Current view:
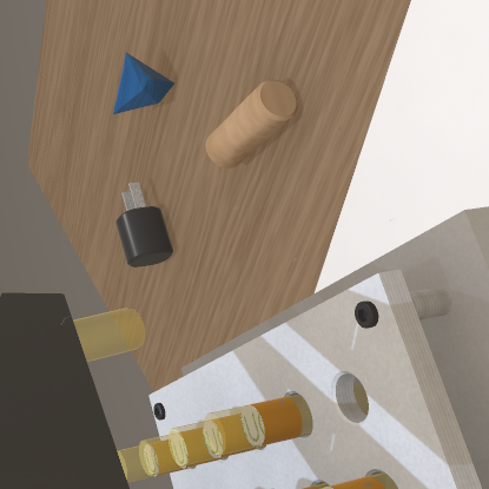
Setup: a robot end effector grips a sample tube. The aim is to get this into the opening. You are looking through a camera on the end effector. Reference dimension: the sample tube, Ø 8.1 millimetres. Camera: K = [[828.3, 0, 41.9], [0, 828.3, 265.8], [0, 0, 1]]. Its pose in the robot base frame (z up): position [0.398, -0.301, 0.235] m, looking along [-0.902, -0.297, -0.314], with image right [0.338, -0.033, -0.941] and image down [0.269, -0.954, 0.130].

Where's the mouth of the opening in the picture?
[349, 398]

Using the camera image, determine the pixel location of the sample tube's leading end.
[134, 327]

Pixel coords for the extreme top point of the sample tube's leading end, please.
[129, 309]

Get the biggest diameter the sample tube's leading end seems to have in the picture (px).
38 px

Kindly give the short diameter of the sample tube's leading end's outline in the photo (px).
19 px

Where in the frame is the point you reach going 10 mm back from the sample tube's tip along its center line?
[88, 339]

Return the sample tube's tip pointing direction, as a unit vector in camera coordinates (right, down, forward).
[0.89, -0.18, 0.41]

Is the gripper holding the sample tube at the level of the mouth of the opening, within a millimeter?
no

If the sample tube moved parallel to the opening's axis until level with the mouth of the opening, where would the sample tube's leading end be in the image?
[272, 304]

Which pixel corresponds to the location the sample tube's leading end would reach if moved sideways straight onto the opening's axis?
[198, 431]

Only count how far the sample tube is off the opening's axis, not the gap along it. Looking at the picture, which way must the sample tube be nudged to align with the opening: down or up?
Down

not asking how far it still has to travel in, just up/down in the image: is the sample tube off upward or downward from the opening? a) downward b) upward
b

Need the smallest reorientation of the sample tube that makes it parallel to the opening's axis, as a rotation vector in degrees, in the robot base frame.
[-1, -7, 0]

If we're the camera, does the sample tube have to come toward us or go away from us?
toward us

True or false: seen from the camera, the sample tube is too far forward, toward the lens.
False

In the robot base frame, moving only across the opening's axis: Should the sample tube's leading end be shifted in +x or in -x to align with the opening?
+x

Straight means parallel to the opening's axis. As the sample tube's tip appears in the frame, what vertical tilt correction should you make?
Tip tilted down

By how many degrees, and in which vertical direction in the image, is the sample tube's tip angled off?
4° up

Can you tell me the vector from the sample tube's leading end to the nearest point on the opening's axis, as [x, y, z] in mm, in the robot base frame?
[24.1, -9.9, 0.0]

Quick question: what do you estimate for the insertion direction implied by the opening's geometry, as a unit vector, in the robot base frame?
[0.00, 0.00, -1.00]

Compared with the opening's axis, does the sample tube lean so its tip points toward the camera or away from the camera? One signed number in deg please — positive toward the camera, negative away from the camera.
-5

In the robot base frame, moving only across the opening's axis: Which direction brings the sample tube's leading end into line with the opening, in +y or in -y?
-y
